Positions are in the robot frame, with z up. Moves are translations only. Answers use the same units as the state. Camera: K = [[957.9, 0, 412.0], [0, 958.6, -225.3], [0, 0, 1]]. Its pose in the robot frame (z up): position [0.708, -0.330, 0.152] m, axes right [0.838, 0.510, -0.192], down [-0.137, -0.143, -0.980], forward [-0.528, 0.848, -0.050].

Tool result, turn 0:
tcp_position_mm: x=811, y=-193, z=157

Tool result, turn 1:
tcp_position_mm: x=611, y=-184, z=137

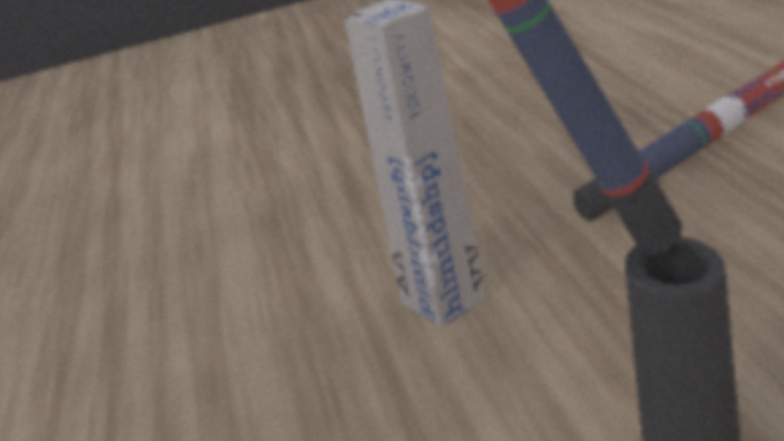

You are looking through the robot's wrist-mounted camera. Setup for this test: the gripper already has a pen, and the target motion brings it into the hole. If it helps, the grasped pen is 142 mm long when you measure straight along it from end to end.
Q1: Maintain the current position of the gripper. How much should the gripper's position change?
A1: x=0, y=0, z=0
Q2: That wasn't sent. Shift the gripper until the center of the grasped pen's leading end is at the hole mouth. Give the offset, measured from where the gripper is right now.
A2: x=3, y=-4, z=-2
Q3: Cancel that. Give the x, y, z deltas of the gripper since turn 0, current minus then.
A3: x=-200, y=9, z=-20
